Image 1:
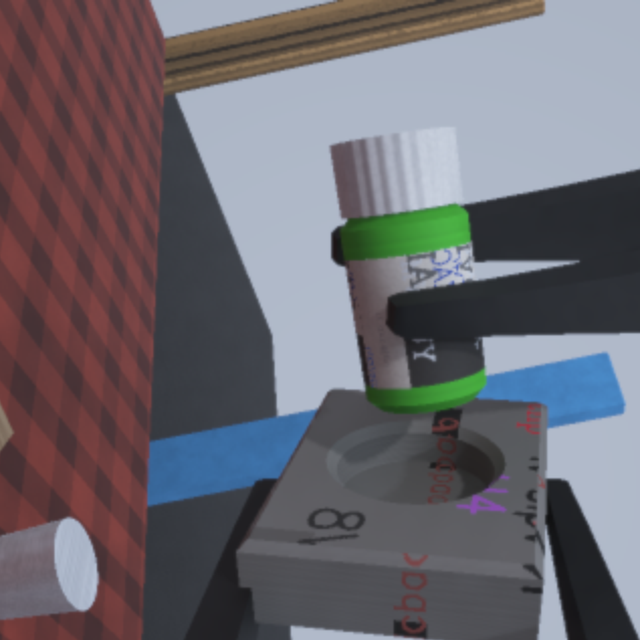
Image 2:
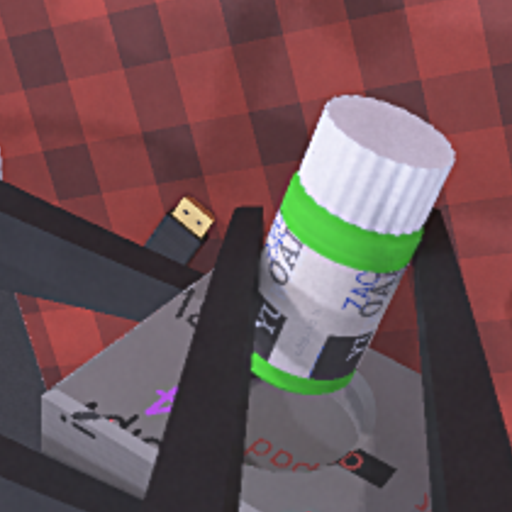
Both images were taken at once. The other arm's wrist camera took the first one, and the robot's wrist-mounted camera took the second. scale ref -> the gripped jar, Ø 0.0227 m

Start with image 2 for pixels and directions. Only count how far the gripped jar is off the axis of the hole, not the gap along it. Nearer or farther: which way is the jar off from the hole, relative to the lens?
Nearer
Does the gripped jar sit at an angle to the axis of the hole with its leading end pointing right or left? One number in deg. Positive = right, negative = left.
-12
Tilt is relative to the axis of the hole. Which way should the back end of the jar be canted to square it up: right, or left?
It should be canted left.
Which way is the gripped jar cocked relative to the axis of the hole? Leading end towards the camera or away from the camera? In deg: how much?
Towards, 5°
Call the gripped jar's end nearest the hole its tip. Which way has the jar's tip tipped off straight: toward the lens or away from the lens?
Toward the lens, by 5°.
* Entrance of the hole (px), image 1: (415, 458)
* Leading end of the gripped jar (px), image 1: (427, 399)
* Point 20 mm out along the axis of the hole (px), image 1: (417, 362)
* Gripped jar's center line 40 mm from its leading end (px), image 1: (397, 176)
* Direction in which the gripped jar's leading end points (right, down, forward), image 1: [0.14, 0.93, 0.33]
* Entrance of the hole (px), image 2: (282, 400)
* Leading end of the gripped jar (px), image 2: (289, 357)
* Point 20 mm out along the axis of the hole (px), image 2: (296, 315)
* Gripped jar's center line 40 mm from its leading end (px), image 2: (375, 165)
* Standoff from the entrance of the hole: 12.3 mm
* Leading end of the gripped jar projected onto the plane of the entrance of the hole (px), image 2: (281, 408)
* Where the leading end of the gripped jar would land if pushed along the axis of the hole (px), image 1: (426, 457)
